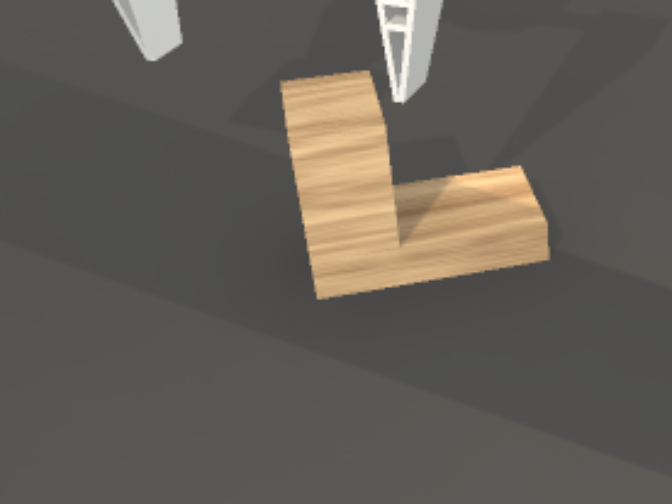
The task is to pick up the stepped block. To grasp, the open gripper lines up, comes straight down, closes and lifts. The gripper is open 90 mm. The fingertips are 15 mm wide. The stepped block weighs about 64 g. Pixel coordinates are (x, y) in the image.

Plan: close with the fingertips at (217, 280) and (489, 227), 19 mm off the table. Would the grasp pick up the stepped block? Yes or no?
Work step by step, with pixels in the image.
Way in: clear.
The fingers overlap it by 43 mm from their tips.
Width at the pads: 29 mm
Once gripped, the pads press on it head-on.
Weight: about 64 g
Center of mass: (381, 196), 23 mm horizontally from the middle of where it's gripped
The pads can hold that.
Answer: Yes
